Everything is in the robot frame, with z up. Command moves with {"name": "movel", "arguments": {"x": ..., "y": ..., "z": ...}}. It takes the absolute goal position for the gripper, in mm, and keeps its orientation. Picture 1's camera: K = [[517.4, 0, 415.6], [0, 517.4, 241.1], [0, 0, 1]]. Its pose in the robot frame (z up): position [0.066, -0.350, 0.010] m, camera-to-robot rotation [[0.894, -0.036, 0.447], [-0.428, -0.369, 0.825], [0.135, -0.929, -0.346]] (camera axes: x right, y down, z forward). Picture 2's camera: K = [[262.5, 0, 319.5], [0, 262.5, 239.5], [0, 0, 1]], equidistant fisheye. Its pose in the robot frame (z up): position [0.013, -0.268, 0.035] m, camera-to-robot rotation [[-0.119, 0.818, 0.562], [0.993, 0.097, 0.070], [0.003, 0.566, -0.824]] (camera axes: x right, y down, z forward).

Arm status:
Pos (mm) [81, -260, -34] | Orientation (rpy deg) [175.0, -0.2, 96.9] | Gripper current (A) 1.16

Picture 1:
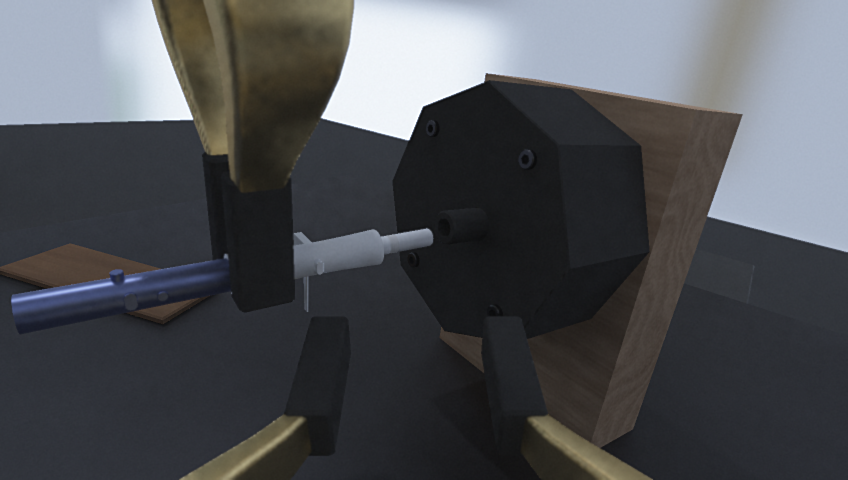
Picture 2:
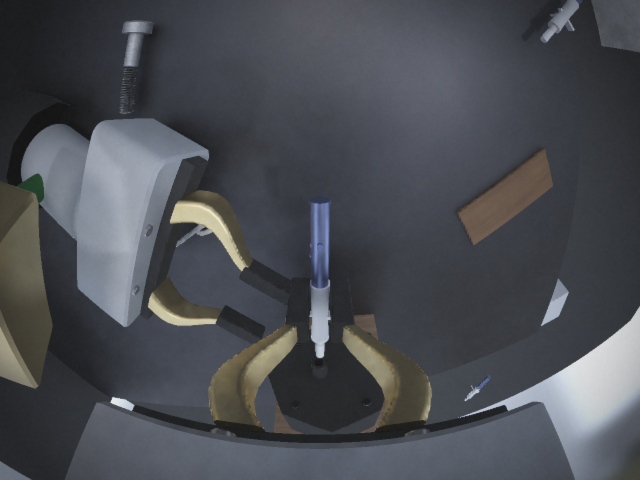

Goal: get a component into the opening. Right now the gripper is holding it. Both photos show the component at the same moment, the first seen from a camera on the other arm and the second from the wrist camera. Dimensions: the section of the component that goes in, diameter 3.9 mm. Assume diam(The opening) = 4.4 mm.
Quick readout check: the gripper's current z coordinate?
-34
